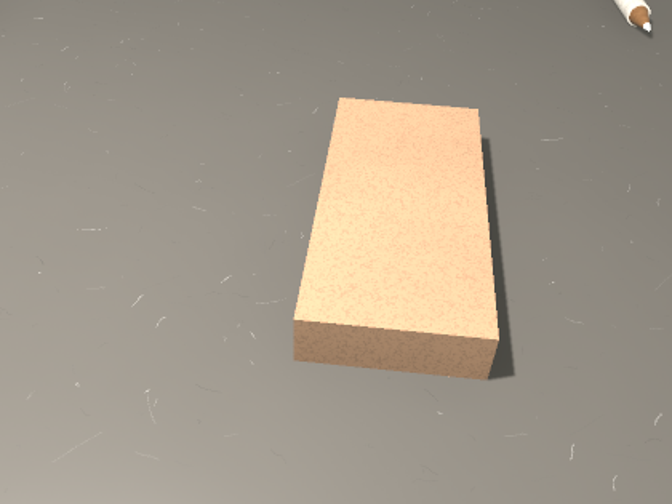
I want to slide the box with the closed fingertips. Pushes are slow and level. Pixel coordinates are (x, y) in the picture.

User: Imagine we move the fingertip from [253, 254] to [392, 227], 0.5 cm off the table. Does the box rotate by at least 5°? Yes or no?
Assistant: No
